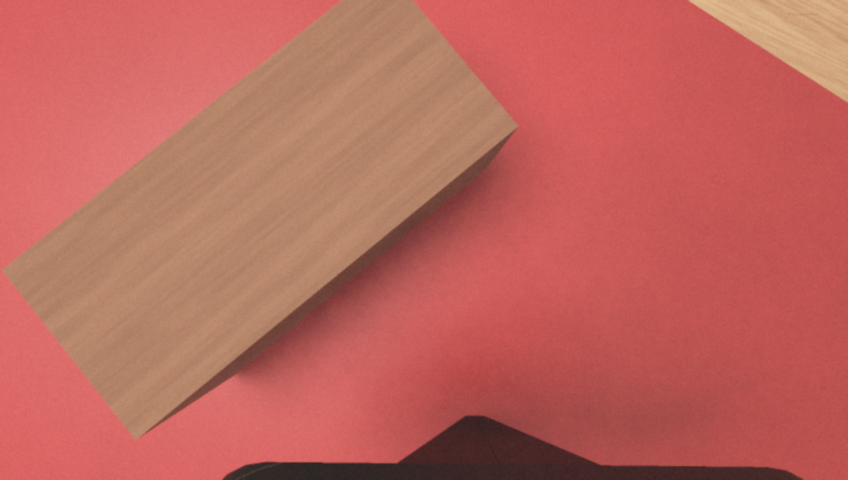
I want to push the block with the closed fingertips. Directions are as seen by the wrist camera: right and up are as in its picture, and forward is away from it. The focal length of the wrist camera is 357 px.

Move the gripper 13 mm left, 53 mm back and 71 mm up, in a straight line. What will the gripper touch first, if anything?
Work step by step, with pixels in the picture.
Path of the gripper's tip: [474, 421] to [451, 224]
Height above the table: 14 mm to 70 mm
Nothing is in the way.
Answer: Nothing
